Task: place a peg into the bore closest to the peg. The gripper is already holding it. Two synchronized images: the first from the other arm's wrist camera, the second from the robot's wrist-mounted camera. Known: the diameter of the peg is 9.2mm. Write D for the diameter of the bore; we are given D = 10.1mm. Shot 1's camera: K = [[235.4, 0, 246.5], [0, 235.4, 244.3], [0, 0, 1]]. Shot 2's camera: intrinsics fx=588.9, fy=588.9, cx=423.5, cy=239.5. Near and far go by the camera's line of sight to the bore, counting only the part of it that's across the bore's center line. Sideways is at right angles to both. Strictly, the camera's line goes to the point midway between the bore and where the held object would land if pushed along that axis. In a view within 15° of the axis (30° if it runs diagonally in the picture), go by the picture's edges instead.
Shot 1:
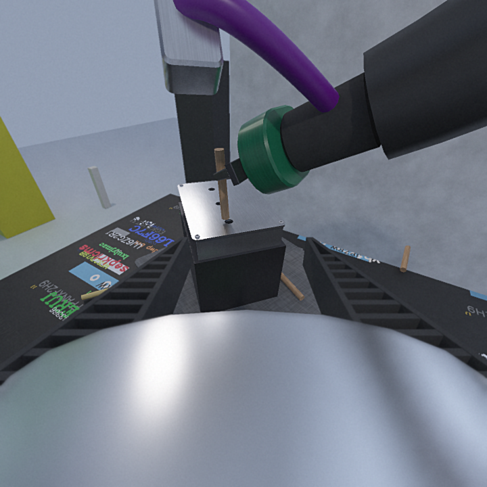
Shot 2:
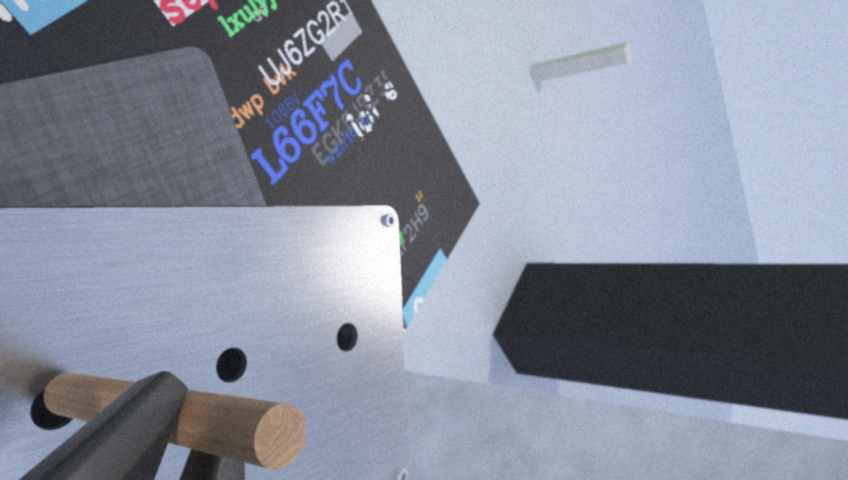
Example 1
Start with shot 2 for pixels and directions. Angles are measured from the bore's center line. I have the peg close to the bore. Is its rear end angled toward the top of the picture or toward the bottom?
Top
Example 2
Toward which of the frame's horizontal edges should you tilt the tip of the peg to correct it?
Toward the top edge
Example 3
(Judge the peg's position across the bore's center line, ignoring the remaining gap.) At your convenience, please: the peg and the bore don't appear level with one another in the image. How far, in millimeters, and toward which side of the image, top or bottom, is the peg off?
Toward the top, 3.5 mm
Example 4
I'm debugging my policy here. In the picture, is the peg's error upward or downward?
Upward
